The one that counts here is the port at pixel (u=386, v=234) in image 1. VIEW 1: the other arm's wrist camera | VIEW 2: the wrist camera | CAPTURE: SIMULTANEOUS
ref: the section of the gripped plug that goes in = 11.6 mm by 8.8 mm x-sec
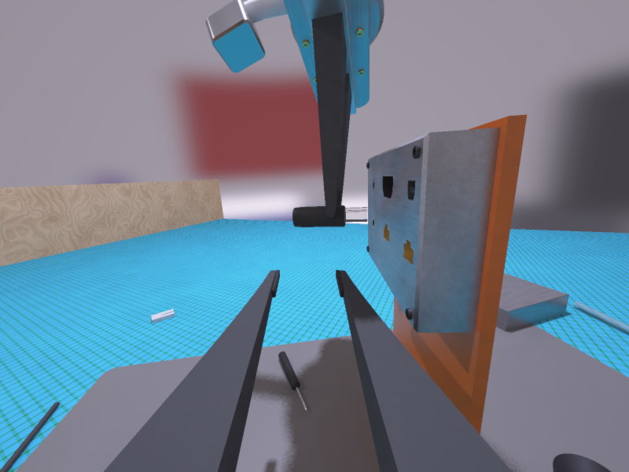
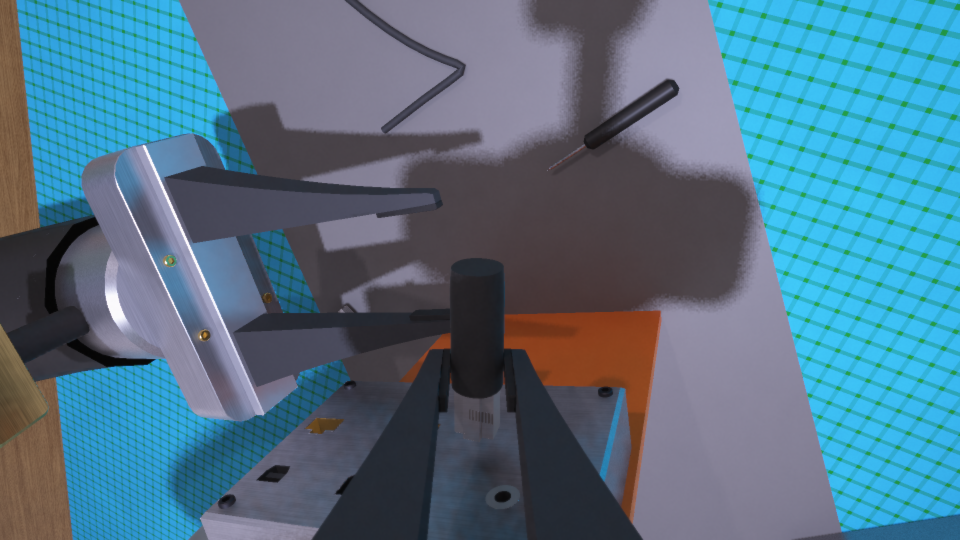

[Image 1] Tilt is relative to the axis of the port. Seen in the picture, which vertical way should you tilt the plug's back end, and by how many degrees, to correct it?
Down, 2°
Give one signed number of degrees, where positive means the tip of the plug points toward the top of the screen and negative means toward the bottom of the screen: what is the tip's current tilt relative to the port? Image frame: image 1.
-2
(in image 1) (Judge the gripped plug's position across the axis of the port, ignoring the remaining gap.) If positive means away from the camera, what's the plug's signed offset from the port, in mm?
+22.3 mm
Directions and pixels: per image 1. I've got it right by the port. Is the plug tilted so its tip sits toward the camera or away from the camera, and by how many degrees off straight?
Tip toward the camera, 10°
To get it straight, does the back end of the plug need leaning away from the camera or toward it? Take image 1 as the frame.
Toward the camera
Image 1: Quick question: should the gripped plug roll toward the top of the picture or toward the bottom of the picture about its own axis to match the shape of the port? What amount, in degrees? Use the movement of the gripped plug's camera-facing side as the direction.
down, 2°
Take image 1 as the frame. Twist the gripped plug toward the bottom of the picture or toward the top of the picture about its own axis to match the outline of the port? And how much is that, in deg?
down, 2°
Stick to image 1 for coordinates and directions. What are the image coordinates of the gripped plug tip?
[367, 215]
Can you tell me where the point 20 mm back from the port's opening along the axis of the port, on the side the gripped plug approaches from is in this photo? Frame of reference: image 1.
[351, 235]
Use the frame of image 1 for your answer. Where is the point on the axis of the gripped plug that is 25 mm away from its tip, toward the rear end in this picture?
[330, 216]
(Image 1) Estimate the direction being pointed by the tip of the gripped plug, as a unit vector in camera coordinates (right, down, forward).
[0.97, 0.00, -0.25]
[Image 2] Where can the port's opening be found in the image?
[419, 429]
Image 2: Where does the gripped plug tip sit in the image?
[477, 429]
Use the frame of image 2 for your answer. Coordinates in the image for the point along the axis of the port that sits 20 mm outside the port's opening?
[406, 374]
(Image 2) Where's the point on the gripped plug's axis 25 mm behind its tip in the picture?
[477, 353]
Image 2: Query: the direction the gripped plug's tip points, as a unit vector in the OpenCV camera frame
[0.00, 0.93, 0.36]
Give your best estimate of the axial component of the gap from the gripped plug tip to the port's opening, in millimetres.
6.5 mm
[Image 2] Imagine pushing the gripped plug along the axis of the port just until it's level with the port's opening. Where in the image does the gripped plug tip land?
[481, 448]
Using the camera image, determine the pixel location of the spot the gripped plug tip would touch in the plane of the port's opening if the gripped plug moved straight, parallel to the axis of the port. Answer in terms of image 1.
[377, 215]
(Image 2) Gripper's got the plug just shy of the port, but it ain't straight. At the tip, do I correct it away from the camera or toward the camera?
Toward
